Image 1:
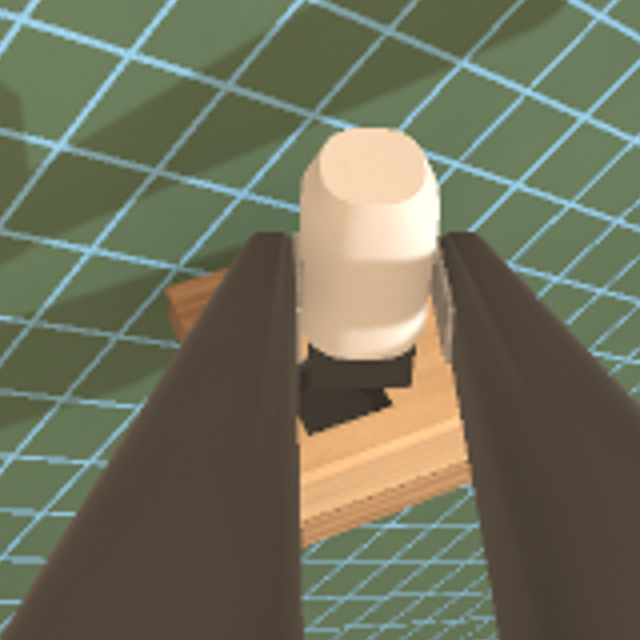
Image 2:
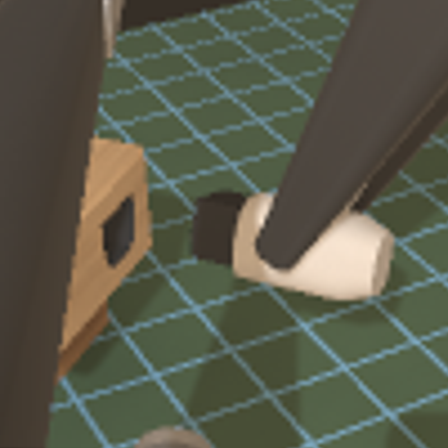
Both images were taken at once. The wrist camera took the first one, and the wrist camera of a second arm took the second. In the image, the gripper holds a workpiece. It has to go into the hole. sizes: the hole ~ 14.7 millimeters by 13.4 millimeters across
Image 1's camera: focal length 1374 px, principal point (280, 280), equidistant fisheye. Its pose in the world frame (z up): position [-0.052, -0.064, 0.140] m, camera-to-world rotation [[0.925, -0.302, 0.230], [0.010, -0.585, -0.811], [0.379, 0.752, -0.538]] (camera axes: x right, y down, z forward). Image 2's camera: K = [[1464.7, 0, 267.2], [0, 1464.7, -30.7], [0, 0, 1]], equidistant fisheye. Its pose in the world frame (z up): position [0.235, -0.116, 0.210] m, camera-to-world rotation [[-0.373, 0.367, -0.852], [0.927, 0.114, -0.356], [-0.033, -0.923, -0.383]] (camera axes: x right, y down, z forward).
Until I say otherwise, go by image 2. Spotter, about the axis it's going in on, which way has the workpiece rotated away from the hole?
Clockwise
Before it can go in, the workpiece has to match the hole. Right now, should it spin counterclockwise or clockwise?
counterclockwise
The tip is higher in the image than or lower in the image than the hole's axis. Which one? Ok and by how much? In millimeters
higher, 5.8 mm
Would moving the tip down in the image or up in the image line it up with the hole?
down
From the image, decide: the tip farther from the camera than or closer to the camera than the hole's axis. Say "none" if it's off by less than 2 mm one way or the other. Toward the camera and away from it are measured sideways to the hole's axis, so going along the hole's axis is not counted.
closer
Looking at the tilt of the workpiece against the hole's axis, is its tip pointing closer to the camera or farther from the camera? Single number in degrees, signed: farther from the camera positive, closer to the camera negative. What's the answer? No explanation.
-1
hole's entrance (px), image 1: (334, 387)
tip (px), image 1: (358, 351)
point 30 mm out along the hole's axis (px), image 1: (343, 276)
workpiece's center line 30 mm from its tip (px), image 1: (369, 215)
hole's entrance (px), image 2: (119, 233)
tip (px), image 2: (204, 223)
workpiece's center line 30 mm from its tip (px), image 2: (339, 254)
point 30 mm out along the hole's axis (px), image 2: (246, 259)
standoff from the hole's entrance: 20.6 mm
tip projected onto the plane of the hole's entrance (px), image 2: (117, 206)
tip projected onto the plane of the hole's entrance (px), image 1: (350, 423)
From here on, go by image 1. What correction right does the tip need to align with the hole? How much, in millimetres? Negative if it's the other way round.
-3.2
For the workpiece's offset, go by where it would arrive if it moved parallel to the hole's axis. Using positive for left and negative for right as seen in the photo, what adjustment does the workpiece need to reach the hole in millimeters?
+3.2 mm
